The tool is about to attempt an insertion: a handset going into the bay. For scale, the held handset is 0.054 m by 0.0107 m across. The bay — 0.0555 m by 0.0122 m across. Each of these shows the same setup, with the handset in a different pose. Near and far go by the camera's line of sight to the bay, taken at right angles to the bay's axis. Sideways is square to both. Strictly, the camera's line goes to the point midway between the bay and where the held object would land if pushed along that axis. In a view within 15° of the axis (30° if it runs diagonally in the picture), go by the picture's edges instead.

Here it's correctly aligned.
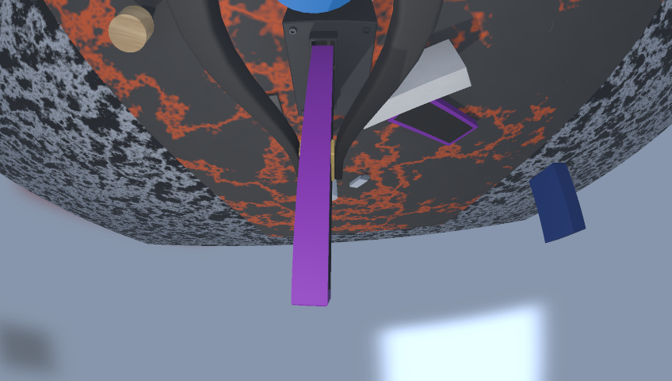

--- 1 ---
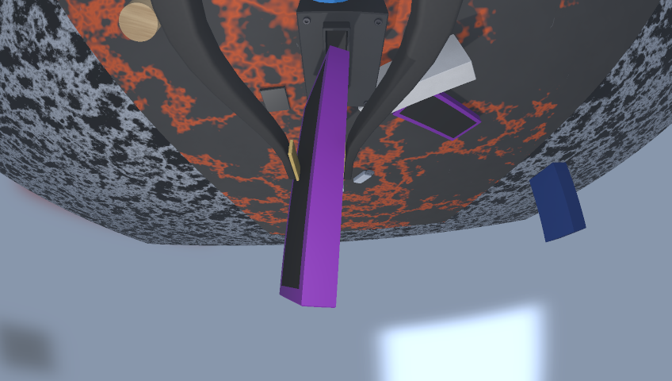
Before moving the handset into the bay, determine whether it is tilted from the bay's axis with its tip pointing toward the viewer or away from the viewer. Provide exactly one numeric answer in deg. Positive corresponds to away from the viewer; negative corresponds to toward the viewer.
-0.2

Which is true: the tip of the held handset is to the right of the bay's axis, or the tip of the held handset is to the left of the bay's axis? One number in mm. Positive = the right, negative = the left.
-7.1

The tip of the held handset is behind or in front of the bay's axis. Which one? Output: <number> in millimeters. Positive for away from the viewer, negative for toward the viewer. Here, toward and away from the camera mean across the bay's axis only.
2.3

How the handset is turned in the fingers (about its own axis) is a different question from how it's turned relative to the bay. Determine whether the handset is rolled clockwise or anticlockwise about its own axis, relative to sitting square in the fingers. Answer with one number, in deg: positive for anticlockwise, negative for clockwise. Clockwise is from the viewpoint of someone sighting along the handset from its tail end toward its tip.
-19.5

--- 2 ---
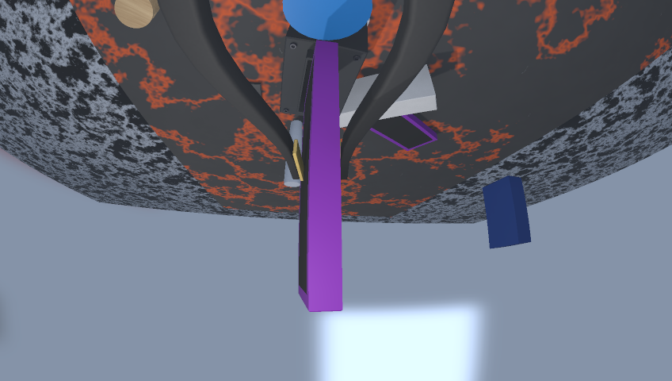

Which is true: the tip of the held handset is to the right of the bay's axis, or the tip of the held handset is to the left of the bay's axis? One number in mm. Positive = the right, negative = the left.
3.3

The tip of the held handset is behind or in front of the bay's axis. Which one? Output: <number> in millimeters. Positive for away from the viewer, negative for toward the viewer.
-25.6

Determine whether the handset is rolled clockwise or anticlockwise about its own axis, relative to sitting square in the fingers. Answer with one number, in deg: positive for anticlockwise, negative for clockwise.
-11.8

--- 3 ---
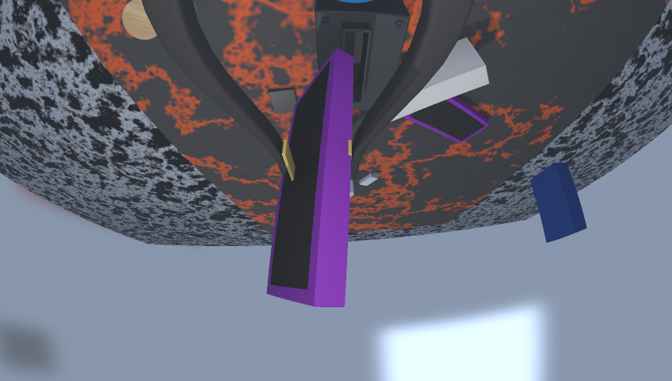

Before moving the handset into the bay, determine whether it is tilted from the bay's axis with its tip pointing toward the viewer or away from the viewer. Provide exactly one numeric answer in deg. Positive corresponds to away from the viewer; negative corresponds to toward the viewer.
0.2

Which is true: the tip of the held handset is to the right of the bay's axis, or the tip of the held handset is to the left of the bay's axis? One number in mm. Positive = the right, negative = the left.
-19.6

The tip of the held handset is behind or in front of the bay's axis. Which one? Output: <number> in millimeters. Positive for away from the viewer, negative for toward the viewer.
5.0

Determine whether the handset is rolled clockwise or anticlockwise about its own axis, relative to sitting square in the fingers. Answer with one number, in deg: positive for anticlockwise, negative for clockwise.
-30.5

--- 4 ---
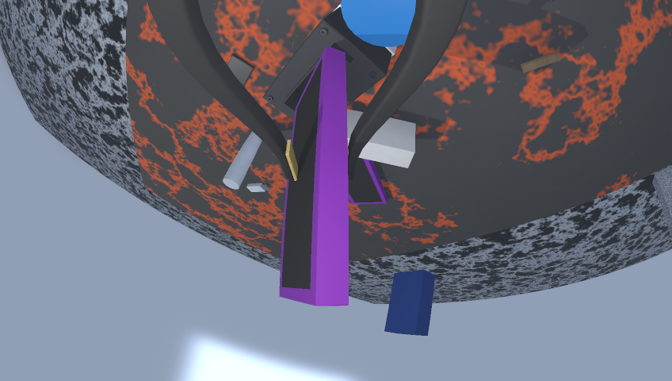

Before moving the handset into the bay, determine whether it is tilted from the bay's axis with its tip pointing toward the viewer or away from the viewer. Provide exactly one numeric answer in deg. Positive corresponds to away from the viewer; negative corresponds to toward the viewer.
-2.5

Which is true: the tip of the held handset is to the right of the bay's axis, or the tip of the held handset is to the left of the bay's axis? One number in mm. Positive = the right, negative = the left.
1.8

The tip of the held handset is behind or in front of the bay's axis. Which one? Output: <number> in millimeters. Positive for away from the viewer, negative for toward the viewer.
-8.6

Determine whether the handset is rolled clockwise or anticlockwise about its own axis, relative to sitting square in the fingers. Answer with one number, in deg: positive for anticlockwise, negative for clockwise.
-24.0

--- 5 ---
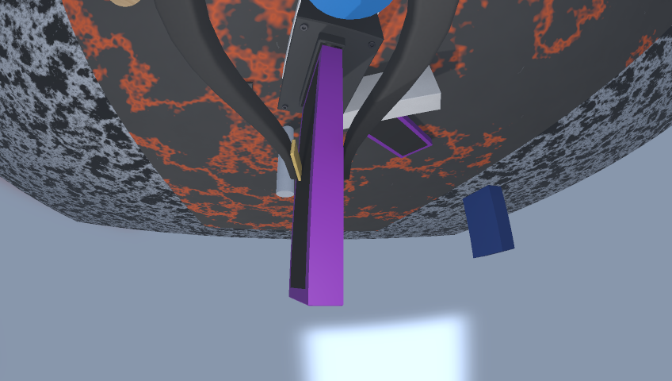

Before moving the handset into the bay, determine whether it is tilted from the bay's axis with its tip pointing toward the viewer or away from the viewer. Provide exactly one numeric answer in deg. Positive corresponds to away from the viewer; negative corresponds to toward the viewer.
0.0

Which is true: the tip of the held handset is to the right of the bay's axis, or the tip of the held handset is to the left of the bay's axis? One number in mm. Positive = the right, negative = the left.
0.7

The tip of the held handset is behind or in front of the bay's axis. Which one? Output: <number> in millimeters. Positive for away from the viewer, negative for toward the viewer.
-2.9

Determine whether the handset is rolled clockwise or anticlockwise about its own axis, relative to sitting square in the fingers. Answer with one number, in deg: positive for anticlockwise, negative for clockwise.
-16.4
